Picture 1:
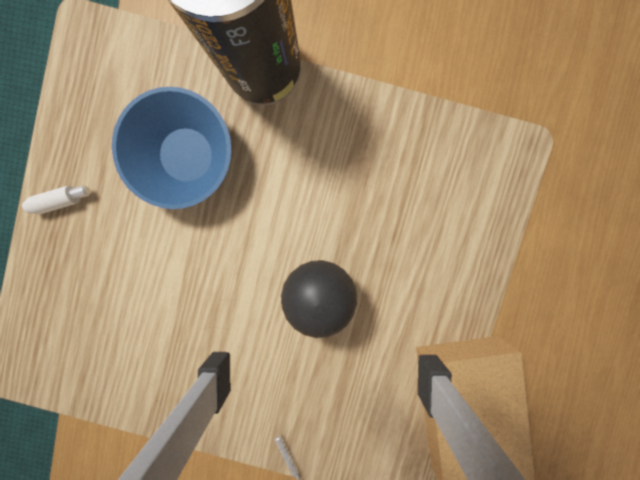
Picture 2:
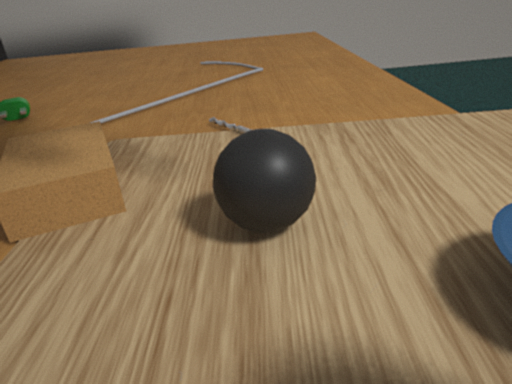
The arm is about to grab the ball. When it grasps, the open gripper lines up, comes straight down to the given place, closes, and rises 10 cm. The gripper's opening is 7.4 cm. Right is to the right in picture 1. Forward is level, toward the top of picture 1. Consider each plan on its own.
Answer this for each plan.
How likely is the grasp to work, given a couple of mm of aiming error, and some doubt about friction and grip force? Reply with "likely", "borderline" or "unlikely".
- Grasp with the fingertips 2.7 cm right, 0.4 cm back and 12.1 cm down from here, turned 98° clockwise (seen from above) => unlikely
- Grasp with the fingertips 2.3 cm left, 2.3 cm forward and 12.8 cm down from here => unlikely
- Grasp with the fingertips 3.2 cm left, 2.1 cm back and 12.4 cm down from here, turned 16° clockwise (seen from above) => unlikely
